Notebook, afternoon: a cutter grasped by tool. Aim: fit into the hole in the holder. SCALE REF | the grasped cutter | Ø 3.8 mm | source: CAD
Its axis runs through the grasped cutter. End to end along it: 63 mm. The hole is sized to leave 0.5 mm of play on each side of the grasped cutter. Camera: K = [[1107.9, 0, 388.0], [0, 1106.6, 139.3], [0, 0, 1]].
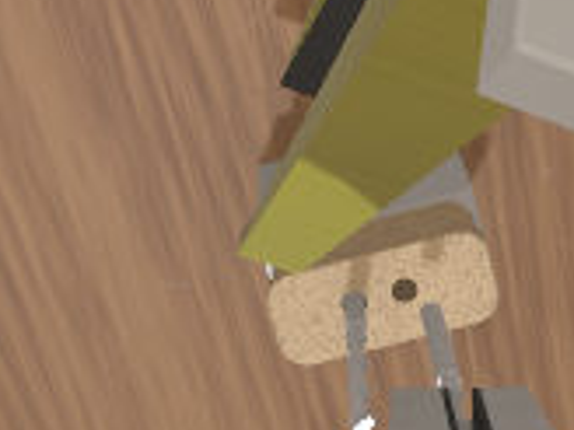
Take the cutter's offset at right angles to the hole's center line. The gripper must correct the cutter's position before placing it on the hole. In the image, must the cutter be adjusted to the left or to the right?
To the left
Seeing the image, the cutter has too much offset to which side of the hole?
The right
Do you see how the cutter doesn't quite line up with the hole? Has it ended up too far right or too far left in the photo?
It's ended up too far right.
